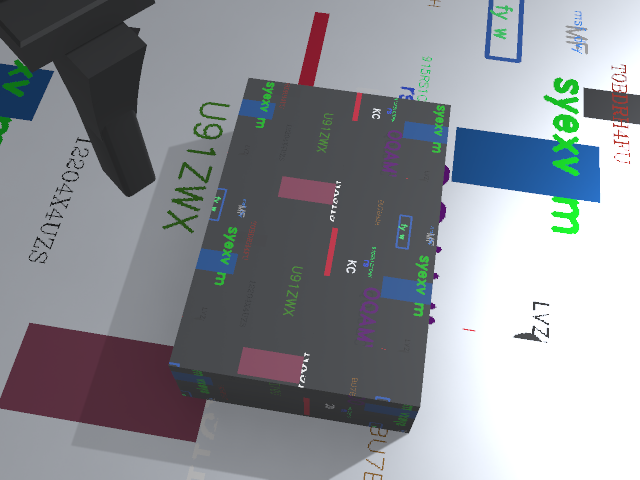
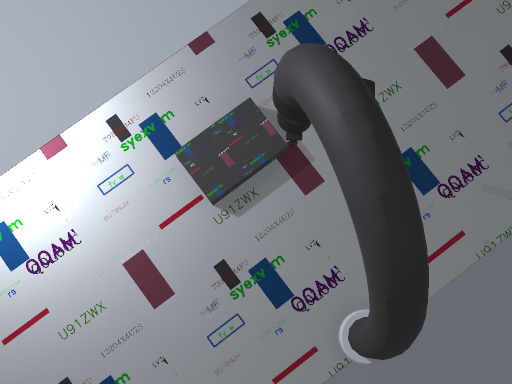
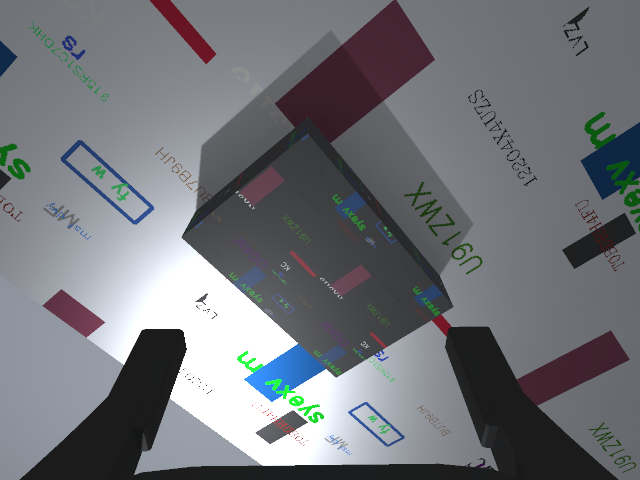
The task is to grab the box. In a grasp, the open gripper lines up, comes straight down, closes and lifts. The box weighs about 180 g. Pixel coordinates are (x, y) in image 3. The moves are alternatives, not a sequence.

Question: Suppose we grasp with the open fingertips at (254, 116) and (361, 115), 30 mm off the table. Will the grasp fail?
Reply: Yes.

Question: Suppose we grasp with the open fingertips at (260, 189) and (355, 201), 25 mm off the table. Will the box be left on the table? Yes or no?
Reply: Yes
